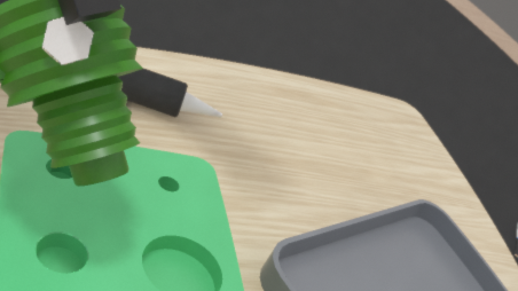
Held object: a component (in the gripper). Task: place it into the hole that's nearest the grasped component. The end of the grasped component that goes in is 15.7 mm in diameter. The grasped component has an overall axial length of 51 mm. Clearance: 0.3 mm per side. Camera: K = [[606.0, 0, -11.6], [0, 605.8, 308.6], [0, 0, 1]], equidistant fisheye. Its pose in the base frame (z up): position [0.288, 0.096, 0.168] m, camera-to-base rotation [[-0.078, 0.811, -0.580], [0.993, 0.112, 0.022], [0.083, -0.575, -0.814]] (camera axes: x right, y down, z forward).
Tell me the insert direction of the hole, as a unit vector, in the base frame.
[0.00, 0.00, -1.00]
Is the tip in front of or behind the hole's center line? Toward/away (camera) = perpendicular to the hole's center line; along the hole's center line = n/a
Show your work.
Tip at [102, 178], hole at [62, 252]
Gap along the axis ≈ 30.0 mm
Pushed straight in, it lands at [81, 249]
Its miss has a component of 7.9 px away from the viewer
Scale that way ≈ 2.38 px/mm
Offset = 7.9 / 2.38 = 3.3 mm
Final answer: Behind
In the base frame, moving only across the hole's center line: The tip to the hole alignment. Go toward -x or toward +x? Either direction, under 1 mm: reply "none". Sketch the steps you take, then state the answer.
Move to the right ≈ -5.4 mm, along [0.22, 0.98, 0.00]
Move away from the viewer ≈ -3.3 mm, along [-0.98, 0.22, 0.00]
x: -5.4 × 0.22 + -3.3 × -0.98 = 2.0 mm
Final answer: +x
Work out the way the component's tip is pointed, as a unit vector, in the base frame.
[0.56, 0.41, -0.72]
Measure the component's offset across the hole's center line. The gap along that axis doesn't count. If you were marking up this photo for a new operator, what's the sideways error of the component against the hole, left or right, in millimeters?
Right, 5.4 mm
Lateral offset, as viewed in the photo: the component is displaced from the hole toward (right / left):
Right
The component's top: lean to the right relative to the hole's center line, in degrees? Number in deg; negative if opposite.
-31
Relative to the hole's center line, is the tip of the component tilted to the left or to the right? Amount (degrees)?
Right, 31°
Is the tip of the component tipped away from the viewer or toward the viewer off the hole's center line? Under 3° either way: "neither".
Toward
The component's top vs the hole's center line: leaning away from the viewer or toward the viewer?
Away
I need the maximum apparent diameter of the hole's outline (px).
53 px
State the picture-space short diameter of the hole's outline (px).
39 px
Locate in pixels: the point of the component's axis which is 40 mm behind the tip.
[59, 39]
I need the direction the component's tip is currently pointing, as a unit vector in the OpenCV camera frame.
[0.30, 0.91, 0.27]
